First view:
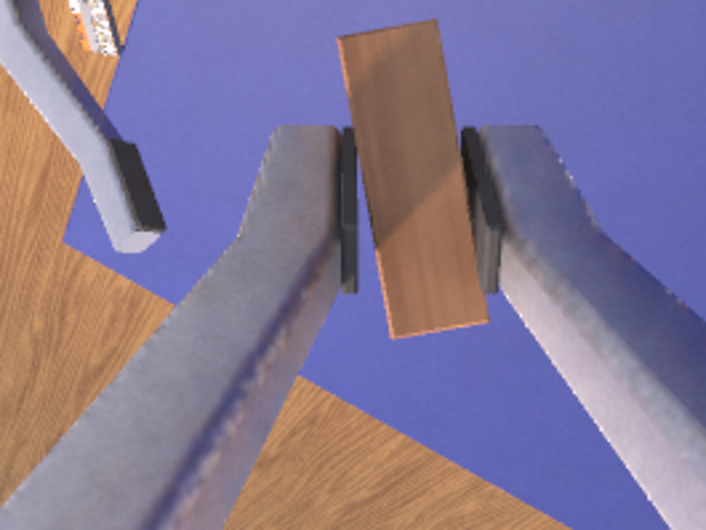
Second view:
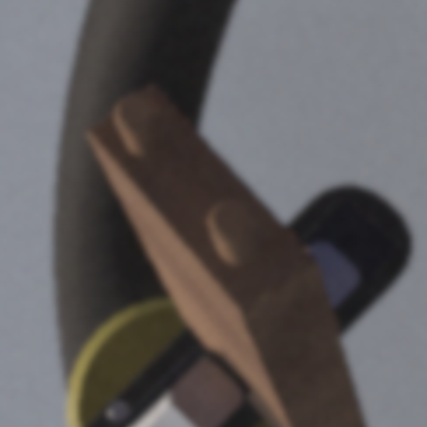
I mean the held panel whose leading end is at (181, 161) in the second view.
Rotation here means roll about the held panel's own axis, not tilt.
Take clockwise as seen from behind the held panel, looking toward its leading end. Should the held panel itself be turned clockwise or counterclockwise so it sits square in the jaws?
clockwise
